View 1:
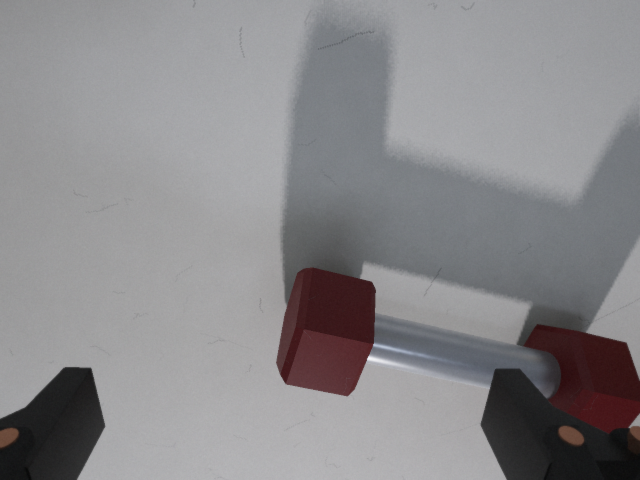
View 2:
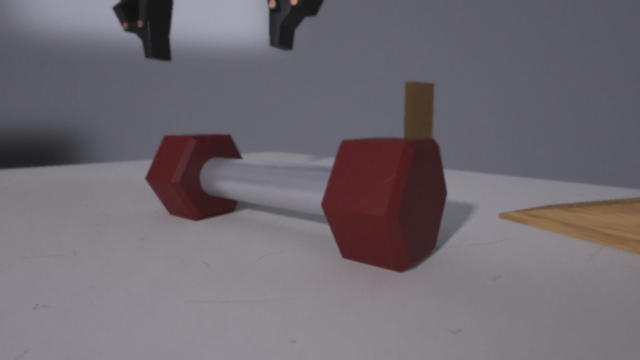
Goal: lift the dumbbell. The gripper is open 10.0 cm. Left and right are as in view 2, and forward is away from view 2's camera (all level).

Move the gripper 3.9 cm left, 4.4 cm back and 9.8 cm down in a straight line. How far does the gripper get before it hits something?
About 8.2 cm
